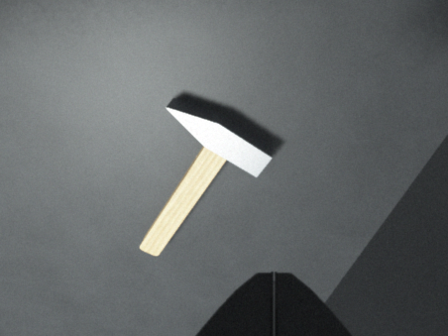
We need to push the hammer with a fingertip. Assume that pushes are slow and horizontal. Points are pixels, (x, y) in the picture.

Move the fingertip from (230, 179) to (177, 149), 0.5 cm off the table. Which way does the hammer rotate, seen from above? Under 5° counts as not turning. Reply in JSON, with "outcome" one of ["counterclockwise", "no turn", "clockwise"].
{"outcome": "clockwise"}
